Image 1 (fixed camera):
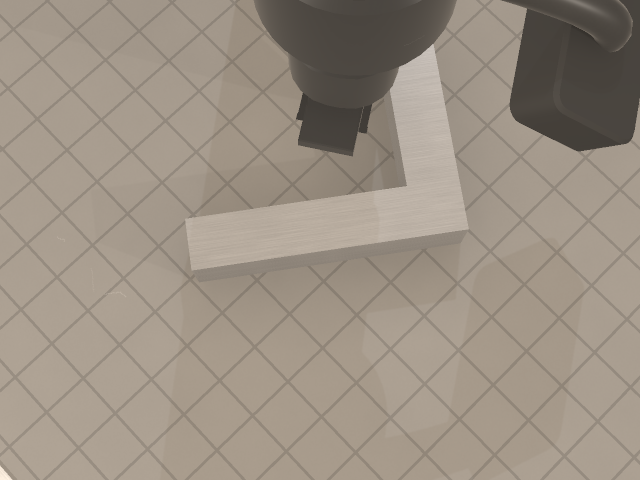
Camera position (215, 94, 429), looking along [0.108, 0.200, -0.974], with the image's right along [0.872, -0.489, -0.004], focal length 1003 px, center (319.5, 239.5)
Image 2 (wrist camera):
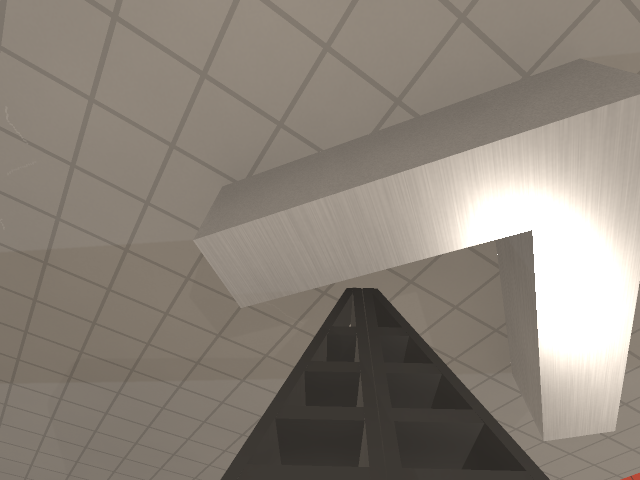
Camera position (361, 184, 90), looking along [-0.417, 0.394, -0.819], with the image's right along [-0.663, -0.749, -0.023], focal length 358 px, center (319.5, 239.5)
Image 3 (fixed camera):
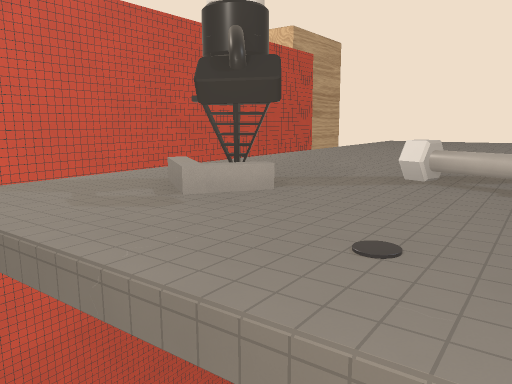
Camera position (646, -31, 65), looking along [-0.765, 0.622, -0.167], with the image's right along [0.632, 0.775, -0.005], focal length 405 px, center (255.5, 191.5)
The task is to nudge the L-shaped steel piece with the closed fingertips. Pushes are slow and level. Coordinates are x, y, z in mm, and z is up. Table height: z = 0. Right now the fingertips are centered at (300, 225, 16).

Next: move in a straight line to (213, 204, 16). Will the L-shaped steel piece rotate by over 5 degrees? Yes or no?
Yes
